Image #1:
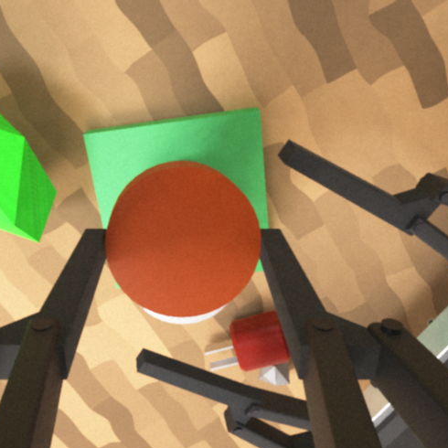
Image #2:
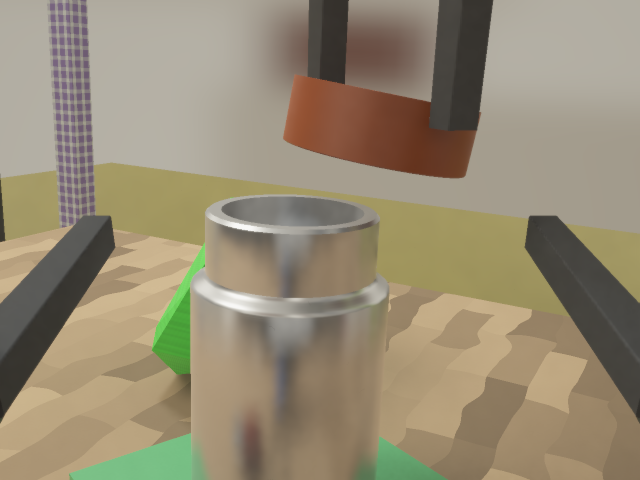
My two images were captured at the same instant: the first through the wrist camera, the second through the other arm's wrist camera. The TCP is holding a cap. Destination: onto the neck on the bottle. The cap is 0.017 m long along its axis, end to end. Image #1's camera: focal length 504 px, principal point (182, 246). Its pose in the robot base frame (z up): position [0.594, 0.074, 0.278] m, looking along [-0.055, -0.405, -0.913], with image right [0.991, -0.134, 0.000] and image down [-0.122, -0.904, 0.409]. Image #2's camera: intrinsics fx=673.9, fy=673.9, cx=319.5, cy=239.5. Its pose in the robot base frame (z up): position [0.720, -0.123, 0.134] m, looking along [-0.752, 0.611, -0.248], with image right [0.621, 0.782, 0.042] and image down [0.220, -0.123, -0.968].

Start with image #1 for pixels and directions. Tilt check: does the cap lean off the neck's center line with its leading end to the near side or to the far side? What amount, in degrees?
8 degrees to the far side
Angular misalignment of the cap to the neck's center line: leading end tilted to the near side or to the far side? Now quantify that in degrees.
8 degrees to the far side
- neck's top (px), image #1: (182, 277)
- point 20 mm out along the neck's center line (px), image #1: (182, 302)
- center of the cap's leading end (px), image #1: (180, 232)
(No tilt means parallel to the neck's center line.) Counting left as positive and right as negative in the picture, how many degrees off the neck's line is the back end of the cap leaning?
-4°
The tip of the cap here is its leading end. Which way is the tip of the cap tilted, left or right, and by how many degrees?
Left, 4 degrees
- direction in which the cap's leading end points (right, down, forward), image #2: [-0.19, 0.95, 0.23]
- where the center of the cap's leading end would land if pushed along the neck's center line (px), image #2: (370, 203)
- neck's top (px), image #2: (293, 210)
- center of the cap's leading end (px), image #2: (373, 156)
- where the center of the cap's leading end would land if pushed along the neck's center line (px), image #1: (180, 219)
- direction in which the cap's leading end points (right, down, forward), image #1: [-0.06, -0.28, 0.96]
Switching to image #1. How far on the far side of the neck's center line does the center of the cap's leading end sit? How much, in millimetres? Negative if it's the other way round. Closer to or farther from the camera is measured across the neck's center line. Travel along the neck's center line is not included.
-25.3
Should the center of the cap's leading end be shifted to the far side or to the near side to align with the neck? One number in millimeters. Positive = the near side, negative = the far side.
-25.3
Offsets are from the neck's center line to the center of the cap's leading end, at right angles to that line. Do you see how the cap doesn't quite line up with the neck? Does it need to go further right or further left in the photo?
It needs to go further right.
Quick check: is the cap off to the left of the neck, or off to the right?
It's off to the left.
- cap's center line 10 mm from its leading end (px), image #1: (182, 239)
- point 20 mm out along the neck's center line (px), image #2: (295, 133)
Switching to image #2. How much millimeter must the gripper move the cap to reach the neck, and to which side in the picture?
20.9 mm to the left
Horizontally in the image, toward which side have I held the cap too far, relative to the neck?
The right.
